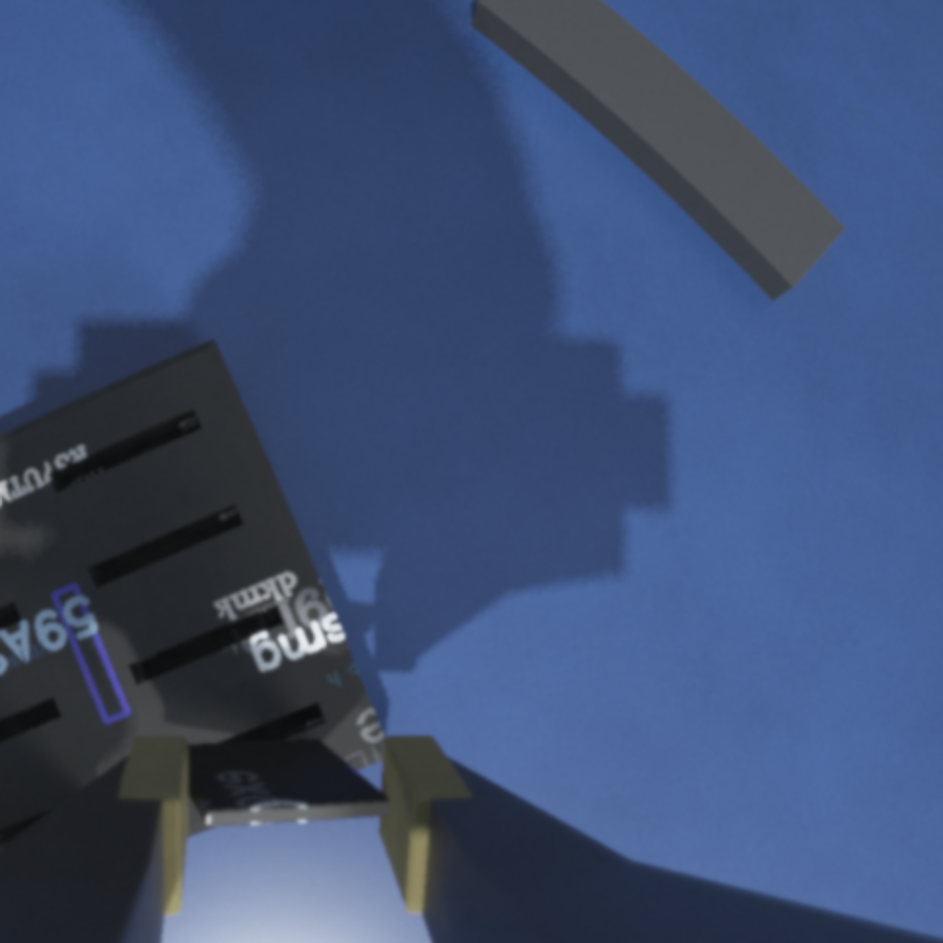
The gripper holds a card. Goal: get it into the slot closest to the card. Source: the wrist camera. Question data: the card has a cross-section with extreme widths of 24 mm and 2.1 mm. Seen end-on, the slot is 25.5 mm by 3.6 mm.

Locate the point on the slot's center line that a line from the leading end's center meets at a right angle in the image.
(245,745)

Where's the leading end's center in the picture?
(242,747)

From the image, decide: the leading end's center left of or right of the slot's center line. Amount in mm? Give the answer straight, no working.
0.5 mm left

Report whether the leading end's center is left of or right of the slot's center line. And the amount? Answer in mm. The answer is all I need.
0.5 mm left

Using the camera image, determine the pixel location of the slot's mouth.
(247,742)

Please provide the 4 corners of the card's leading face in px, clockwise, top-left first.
(164,744), (317,737), (317,751), (164,757)

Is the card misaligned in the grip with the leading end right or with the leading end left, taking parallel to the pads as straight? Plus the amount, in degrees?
13° left

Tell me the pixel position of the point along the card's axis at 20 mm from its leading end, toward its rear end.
(277,786)

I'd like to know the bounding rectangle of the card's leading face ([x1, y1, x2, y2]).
[164, 737, 317, 757]

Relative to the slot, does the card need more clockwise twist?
No.

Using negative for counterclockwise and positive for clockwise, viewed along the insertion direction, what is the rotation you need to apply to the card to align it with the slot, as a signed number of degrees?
-23°

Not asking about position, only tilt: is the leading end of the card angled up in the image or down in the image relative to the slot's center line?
up

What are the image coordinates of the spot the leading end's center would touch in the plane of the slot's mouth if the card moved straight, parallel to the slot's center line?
(244,744)

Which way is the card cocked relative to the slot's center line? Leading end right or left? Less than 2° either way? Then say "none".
left

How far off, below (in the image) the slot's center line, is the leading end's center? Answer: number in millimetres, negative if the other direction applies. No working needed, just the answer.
0.3

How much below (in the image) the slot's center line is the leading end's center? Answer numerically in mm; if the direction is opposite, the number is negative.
0.3
